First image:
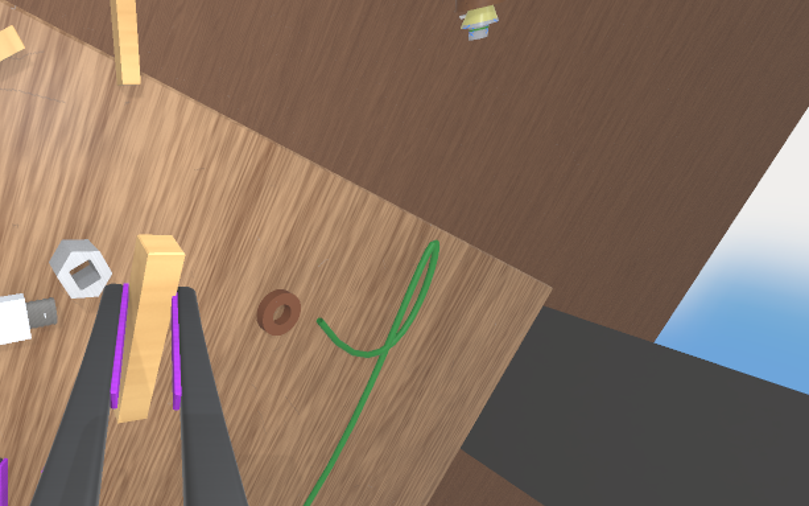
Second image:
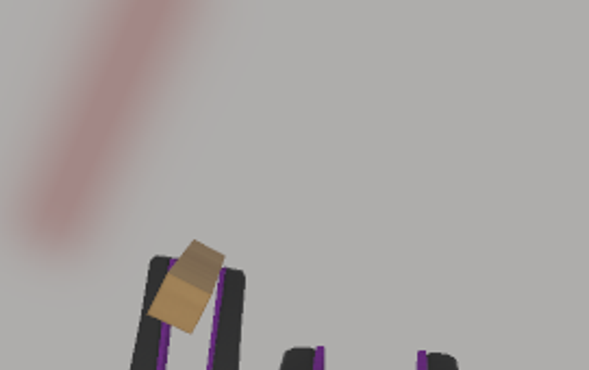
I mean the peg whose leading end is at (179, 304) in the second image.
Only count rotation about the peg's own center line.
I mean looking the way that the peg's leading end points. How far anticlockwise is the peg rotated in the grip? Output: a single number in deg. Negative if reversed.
19
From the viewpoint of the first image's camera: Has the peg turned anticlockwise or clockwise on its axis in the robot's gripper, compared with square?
Anticlockwise
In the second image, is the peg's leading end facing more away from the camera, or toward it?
Toward
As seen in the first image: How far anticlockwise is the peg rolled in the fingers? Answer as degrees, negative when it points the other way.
19
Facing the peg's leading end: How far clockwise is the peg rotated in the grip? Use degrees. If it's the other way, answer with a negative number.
19
